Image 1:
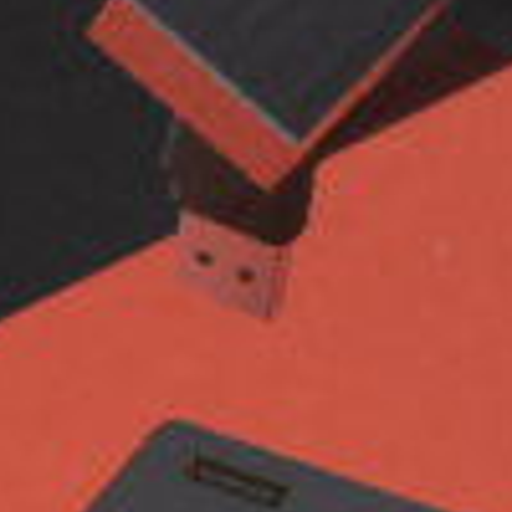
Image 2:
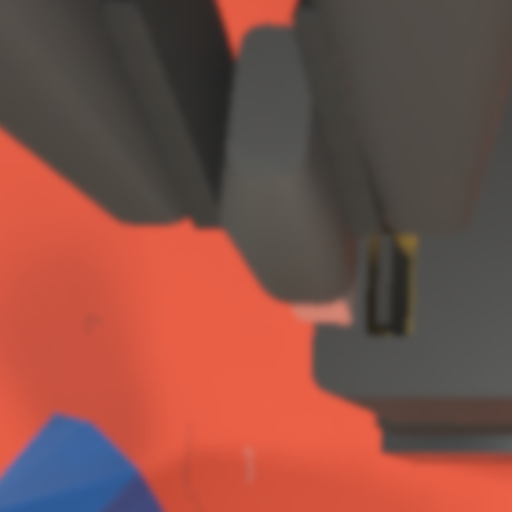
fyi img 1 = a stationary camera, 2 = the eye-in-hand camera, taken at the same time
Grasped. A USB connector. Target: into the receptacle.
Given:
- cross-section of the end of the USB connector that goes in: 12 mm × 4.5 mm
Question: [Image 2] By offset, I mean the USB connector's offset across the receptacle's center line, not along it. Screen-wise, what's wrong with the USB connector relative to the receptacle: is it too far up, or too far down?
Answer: It's too far down on the screen.

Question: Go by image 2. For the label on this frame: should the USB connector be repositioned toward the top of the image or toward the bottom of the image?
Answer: Top

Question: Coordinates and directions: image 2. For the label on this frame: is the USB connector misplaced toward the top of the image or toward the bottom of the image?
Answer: Bottom

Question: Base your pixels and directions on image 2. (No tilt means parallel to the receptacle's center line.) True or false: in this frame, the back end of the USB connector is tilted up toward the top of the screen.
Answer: True

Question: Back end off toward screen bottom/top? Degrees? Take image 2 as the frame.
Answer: Toward screen top, 3.5°

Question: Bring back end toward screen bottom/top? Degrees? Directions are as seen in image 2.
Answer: Toward screen bottom, 3.5°

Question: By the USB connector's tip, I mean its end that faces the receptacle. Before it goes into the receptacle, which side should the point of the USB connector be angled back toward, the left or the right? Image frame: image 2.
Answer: It should be angled back toward the right.

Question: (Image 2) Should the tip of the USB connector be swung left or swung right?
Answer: It should be swung right.
